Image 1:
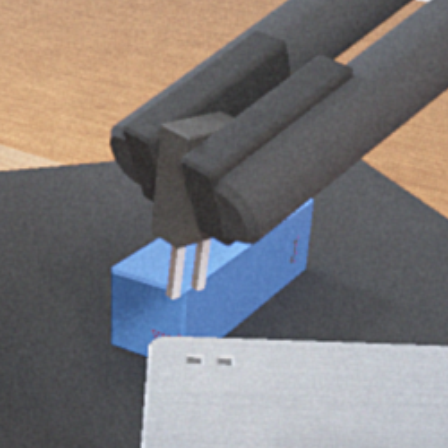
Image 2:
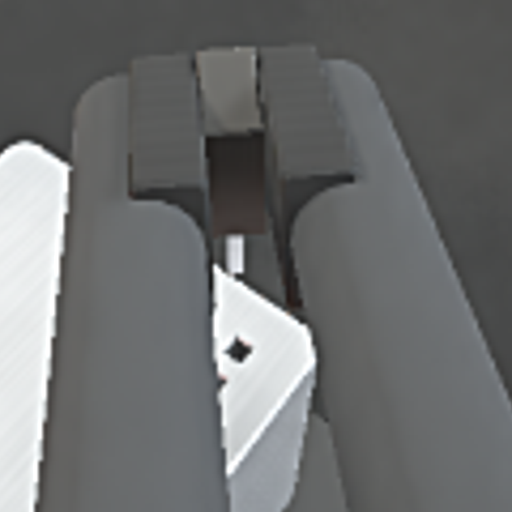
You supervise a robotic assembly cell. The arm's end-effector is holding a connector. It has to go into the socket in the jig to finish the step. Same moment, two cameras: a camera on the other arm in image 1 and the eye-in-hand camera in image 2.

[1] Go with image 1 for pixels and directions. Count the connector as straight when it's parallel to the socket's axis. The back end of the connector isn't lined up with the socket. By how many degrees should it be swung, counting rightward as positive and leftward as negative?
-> -4°
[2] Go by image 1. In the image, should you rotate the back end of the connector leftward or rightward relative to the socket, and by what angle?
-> Leftward, 4°
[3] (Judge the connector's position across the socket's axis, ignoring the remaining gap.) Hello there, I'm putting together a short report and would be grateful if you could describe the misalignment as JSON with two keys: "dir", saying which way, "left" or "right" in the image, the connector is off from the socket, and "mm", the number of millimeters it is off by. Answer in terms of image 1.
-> {"dir": "left", "mm": 4.6}
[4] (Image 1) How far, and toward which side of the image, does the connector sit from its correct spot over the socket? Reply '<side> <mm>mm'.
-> left 4.6mm
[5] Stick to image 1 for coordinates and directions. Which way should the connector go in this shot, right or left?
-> It should go right.
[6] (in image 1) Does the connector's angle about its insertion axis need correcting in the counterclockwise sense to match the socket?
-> No.
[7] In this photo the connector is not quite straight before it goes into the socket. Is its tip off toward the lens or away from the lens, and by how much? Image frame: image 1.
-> Away from the lens, 3°
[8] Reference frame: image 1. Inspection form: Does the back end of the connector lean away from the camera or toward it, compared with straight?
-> The back end leans 3° toward the camera.
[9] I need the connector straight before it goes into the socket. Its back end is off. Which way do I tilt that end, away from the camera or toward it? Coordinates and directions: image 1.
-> Away from the camera.
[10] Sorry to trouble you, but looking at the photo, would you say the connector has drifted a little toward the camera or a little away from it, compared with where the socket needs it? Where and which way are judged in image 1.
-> toward
